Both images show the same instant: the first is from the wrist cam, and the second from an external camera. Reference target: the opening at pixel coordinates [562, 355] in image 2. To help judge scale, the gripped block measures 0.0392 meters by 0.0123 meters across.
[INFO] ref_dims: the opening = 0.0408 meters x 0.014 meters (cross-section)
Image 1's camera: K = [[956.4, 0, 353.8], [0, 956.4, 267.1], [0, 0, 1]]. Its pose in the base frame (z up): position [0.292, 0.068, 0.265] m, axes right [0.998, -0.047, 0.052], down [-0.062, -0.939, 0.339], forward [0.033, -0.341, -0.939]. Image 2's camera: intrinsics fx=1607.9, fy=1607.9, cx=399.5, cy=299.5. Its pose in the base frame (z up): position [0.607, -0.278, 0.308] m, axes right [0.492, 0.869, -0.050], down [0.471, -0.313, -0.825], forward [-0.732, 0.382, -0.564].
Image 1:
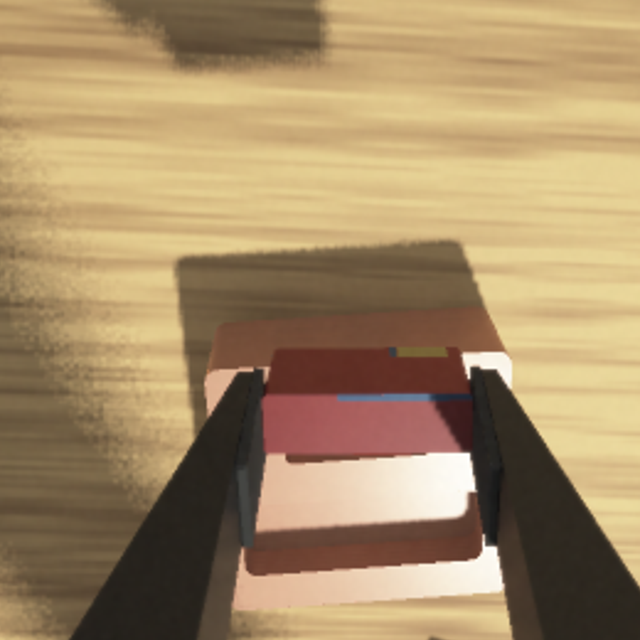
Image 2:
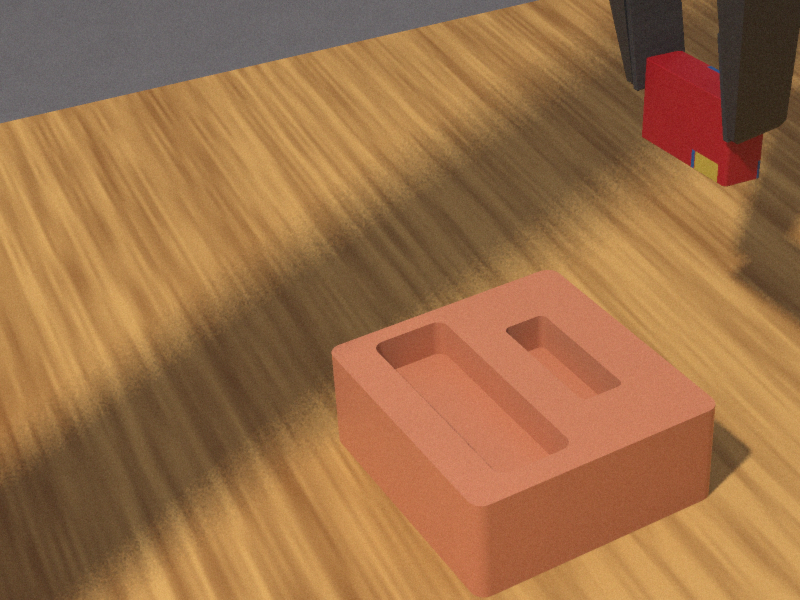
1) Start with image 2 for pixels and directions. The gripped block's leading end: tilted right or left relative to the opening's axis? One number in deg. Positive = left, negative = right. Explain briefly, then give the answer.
Leading end at (698,156)
20 mm back along its center line: (704,89)
If it were straight, that would be at (702,92)
The difference has a component of 1.5 px right
At about 3.73 px/mm, that's 1.5 / 3.73 = 0.4 mm
Its back end leans asin(0.4 / 20) = 1° that way, so its leading end points left
=> 1
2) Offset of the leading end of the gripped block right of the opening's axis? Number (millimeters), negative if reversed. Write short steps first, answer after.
Leading end at (698,156), opening at (562,355)
Gap along the axis ≈ 51.7 mm
Pushed straight in, it lands at (689,308)
Its miss has a component of 125.2 px right
Scale that way ≈ 3.46 px/mm
Offset = 125.2 / 3.46 = 36.2 mm
=> 36.2
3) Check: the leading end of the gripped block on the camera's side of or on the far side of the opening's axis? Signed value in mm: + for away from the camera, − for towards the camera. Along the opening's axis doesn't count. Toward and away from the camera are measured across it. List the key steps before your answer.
Image 2: leading end at (698,156), opening at (562,355)
Image 1: leading end at (367,375), opening at (357,437)
Let g be the gap along the axis, d the offset away from image 2's camera, and s the offset to the right in image 2
s ≈ 36.2 mm
In image 2 it looks 56.1 mm out along the axis: 0.8 g + 0.59 d - 0.03 s = 56.1
In image 1 it looks -12.7 mm out along the axis: 0.5 g - 0.56 d - 0.66 s = -12.7
Solving: g = 52.0 mm, d = 26.4 mm
=> 26.4
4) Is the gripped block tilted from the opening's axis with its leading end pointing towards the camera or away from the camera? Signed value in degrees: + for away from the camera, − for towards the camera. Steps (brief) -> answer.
Leading end at (698,156)
20 mm back along its center line: (704,89)
If it were straight, that would be at (702,92)
The difference has a component of 3.0 px away from the camera
At about 1.68 px/mm, that's 3.0 / 1.68 = 1.8 mm
Its back end leans asin(1.8 / 20) = 5° that way, so its leading end points towards the camera
=> -5
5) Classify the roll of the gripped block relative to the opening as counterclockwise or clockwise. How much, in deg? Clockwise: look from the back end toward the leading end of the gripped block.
Clockwise, 2°
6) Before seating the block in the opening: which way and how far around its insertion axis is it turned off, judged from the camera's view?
clockwise 2°
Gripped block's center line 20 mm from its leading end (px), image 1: (367,415)
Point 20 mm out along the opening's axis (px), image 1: (362,477)
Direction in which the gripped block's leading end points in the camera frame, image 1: [0.01, -0.28, 0.96]
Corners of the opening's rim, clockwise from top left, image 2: (503,329), (542,314), (624,384), (582,400)
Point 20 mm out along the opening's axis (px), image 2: (562,298)
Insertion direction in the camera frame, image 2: [0.05, 0.82, 0.56]
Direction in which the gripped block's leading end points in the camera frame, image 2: [0.02, 0.87, 0.49]
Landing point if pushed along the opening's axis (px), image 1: (354,287)
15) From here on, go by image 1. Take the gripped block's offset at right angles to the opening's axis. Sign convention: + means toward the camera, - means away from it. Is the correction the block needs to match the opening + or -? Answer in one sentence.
The correction is -.
